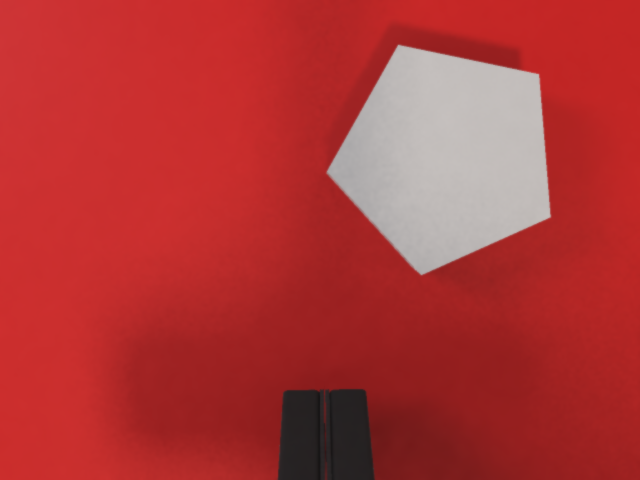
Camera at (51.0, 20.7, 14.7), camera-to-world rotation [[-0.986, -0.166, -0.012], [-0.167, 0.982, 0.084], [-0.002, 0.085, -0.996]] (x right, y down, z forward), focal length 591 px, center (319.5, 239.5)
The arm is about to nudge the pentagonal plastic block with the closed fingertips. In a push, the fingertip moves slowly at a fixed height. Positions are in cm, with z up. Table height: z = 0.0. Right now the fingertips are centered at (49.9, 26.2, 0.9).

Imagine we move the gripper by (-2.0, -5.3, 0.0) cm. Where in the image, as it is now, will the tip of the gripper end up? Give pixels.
(449, 220)

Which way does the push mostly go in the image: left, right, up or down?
up

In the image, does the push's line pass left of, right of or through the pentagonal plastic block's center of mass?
Right of it

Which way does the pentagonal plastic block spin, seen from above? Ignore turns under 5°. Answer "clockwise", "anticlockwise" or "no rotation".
anticlockwise
